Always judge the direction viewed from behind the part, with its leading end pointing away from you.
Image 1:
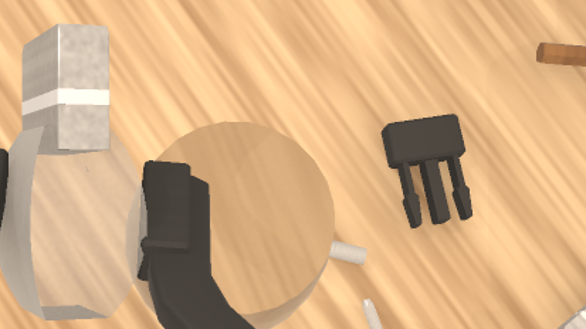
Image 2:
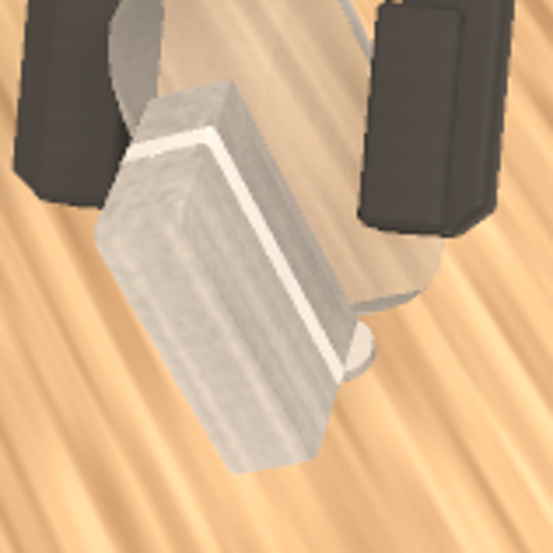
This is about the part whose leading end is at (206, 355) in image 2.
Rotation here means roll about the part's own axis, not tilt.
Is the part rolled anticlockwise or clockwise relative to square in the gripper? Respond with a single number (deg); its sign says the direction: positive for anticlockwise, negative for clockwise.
-16
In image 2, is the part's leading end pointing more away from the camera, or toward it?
toward
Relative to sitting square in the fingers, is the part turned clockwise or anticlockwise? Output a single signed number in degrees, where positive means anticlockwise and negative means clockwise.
-16
